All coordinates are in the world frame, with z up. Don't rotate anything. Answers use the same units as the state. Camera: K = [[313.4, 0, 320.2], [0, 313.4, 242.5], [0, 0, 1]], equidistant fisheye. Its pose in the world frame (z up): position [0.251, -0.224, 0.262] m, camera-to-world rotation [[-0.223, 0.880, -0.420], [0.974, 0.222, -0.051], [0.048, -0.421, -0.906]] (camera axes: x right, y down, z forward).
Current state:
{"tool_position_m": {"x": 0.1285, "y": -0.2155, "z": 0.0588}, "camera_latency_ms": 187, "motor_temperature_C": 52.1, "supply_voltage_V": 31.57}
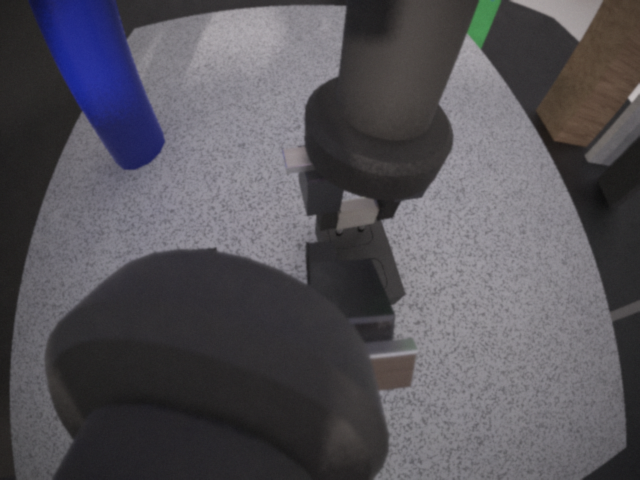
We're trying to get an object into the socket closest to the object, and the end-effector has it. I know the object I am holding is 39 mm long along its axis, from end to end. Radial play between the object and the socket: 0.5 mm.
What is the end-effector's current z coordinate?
0.0588
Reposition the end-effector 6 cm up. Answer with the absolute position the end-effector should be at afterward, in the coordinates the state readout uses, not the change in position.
{"x": 0.1285, "y": -0.2155, "z": 0.1188}
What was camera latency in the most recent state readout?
187 ms
